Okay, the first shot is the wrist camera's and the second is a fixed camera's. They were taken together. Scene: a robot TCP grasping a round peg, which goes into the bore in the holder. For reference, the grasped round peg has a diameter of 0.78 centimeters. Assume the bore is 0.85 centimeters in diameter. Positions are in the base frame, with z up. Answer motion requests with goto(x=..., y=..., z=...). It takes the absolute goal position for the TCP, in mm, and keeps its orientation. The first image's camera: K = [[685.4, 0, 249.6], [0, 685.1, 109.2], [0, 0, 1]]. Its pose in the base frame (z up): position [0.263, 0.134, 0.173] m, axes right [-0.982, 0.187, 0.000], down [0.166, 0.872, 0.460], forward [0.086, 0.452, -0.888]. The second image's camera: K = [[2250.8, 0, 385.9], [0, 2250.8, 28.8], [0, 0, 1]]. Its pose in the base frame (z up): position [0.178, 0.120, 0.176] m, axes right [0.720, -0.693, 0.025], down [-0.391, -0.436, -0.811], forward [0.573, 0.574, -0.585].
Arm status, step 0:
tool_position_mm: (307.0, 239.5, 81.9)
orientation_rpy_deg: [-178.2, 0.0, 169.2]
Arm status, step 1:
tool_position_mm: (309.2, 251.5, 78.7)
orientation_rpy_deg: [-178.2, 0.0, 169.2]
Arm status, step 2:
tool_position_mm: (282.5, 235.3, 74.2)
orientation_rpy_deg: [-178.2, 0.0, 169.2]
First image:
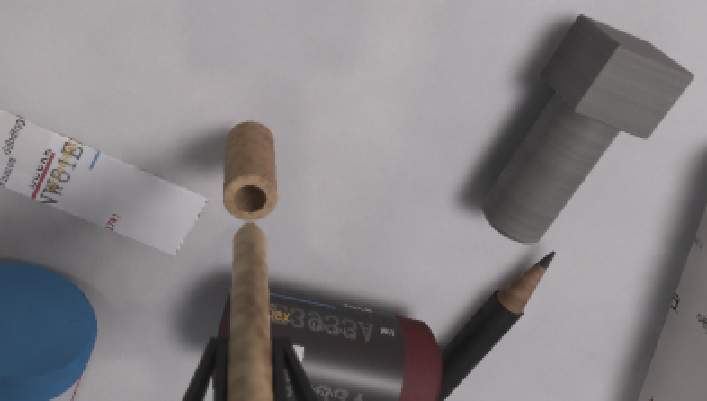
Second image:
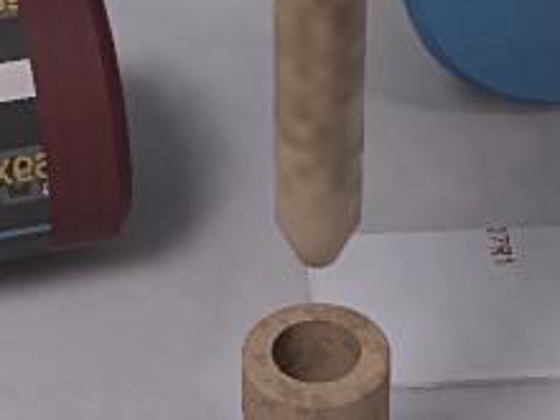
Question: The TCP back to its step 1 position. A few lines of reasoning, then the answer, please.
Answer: Now at (282.5, 235.3, 74.2)
Move by (26.7, 16.2, 4.5)
x: 282.5 + 26.7 = 309.2
y: 235.3 + 16.2 = 251.5
z: 74.2 + 4.5 = 78.7
Answer: goto(x=309.2, y=251.5, z=78.7)
